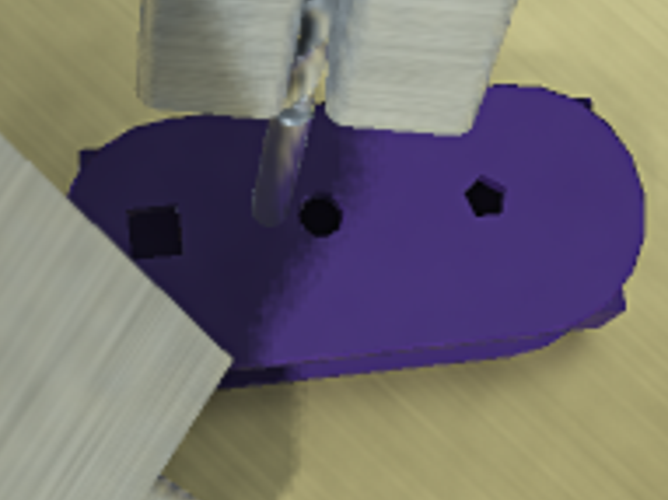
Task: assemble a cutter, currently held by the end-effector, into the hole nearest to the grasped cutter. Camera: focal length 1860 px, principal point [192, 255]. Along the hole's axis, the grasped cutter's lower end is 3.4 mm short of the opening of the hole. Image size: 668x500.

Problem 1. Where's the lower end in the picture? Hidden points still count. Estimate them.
[269, 210]
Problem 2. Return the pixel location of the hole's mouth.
[321, 214]
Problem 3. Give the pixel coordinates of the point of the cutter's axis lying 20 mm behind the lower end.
[287, 131]
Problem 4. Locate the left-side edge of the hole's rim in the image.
[300, 214]
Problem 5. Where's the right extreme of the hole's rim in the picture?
[343, 214]
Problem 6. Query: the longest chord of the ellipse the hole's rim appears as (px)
43 px
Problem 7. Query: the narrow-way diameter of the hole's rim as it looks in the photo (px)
41 px
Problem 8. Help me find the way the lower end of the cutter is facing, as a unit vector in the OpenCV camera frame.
[-0.05, 0.37, 0.93]
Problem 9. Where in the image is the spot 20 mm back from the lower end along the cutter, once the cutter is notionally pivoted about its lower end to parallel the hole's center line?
[286, 163]
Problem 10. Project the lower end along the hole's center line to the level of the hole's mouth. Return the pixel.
[266, 218]
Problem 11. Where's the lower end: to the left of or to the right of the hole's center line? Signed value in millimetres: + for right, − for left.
-6
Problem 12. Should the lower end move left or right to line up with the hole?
right
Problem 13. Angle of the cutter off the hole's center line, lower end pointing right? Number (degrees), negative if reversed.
-1
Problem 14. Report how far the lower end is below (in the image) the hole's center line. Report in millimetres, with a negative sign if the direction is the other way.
0
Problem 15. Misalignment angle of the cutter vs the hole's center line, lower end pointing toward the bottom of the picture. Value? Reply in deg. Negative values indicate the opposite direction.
10
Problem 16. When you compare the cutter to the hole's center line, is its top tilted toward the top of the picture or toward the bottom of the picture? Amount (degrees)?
up, 10 degrees
